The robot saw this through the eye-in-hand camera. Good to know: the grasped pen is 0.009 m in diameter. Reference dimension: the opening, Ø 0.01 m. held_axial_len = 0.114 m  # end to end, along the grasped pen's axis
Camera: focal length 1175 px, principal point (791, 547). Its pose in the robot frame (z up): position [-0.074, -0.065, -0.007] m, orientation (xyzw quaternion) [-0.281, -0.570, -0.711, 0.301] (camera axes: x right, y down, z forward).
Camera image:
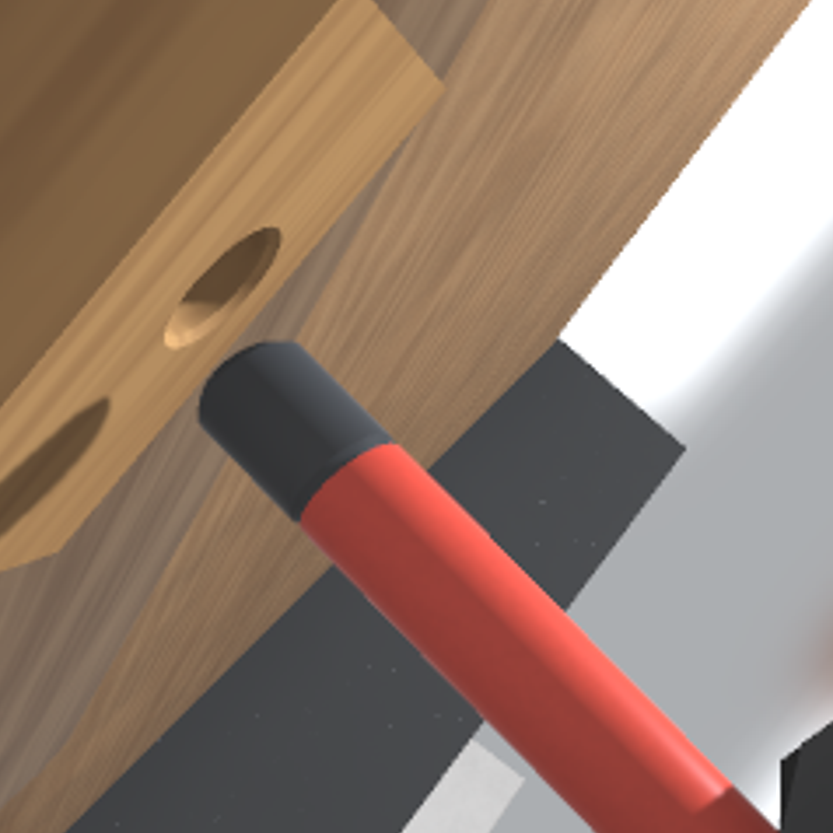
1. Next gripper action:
Tilt the grasped pen's rear end 6° up in the image and 14° farther from the camera, pivoting on its leading end. Shift the grasped pen 4.0 mm up in the image and 1.4 mm closer to the camera. Then slide it straight in.

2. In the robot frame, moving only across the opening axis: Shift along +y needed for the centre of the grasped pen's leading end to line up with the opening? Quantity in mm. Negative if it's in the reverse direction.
-0.5

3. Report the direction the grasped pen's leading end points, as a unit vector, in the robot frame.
[-0.06, 0.25, -0.97]

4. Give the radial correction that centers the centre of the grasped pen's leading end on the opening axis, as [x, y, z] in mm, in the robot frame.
[-4.2, -0.5, 0.0]

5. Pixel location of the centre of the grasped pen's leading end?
(243, 377)

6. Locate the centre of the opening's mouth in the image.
(224, 287)

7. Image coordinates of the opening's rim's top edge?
(273, 236)

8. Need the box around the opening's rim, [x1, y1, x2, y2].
[171, 233, 275, 341]

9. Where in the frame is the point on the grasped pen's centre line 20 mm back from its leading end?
(435, 574)

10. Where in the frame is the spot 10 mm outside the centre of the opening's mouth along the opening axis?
(340, 383)

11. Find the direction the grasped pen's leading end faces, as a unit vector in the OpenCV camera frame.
[-0.71, -0.71, 0.06]

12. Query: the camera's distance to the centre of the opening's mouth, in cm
9.3 cm

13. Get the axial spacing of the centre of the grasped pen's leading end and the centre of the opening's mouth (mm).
4.6

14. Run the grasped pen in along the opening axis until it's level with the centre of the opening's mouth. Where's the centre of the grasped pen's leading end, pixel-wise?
(189, 333)

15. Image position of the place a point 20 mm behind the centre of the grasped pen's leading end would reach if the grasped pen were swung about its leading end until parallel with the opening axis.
(465, 555)
